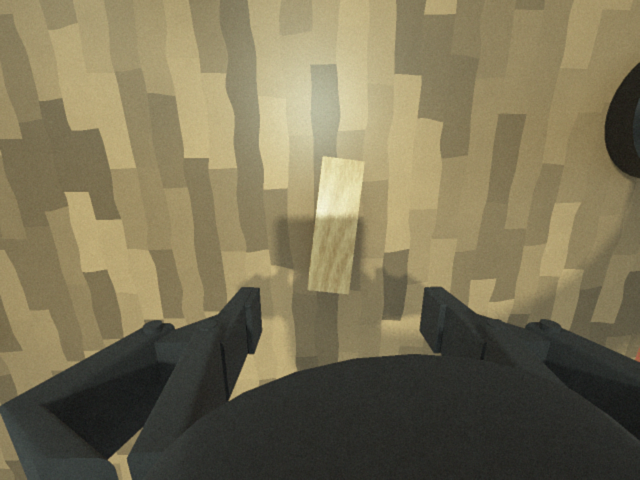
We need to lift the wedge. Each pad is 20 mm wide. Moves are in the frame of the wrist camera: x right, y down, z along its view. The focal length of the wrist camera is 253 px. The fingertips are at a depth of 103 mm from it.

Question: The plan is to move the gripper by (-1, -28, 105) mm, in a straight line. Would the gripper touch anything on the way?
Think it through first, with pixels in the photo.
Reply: Path of the gripper's tip: (341, 309) to (329, 240)
Height above the table: 100 mm to -8 mm
After 101 mm, a finger hits the table at (370, 254).
Answer: Yes

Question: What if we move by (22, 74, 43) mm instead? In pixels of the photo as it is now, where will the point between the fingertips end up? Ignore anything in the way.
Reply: (373, 417)

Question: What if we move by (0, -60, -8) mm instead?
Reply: (343, 155)

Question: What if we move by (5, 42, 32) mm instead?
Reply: (345, 371)

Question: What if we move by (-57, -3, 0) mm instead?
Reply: (201, 302)

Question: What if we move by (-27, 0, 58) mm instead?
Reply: (290, 284)

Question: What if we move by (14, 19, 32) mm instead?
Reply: (361, 327)

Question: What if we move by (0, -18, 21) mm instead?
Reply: (337, 261)

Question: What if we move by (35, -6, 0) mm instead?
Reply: (426, 293)
